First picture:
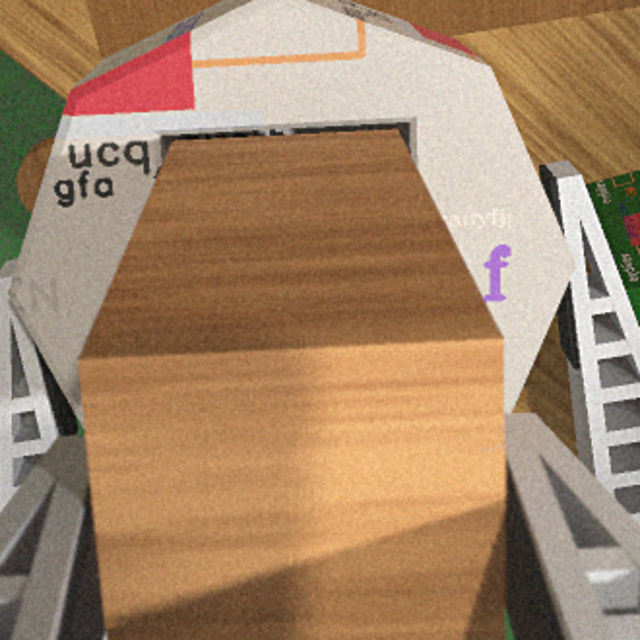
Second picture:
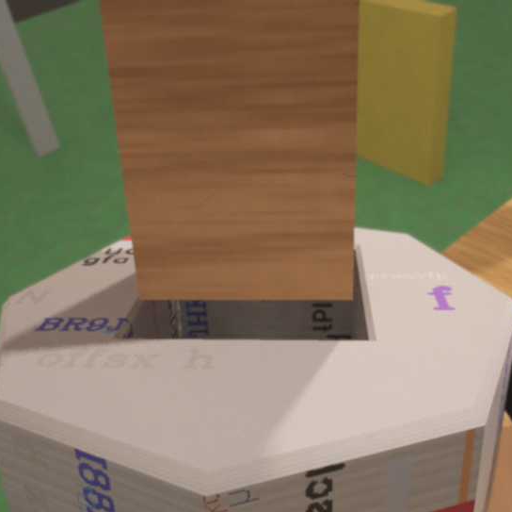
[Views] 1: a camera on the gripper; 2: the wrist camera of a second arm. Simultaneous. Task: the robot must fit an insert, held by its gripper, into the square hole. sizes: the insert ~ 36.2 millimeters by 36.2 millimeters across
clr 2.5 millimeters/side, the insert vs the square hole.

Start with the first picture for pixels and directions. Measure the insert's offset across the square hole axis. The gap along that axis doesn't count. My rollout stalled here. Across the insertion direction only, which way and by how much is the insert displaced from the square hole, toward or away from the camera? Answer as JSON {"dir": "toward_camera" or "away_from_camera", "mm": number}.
{"dir": "toward_camera", "mm": 2.4}

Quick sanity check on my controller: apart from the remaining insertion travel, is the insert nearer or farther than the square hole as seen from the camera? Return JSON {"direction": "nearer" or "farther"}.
{"direction": "nearer"}

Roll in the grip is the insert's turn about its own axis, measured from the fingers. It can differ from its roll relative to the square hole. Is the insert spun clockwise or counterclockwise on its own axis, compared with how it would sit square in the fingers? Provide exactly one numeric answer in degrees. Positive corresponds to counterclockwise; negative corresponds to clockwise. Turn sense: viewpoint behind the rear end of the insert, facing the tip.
0

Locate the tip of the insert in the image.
(290, 243)

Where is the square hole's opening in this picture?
(290, 250)

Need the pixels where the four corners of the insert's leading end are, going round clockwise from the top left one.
(172, 141), (397, 129), (403, 341), (188, 352)

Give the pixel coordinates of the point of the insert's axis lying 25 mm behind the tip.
(291, 289)

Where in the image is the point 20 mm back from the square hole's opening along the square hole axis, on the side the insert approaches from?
(292, 286)

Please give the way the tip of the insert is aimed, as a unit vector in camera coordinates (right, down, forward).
[0.01, -0.28, 0.96]

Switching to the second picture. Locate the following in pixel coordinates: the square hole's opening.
(254, 284)

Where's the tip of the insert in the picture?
(254, 259)

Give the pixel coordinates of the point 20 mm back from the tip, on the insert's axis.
(249, 157)

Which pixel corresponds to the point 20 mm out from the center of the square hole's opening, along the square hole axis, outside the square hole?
(249, 183)

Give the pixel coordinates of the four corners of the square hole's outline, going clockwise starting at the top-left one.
(173, 246), (355, 245), (369, 337), (119, 336)

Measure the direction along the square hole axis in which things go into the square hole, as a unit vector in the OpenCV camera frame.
[0.05, 0.91, 0.40]

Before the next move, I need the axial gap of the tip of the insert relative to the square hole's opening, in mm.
4.3

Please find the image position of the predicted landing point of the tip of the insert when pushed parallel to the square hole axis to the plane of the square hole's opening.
(255, 279)

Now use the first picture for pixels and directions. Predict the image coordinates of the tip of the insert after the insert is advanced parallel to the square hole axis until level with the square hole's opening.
(290, 236)
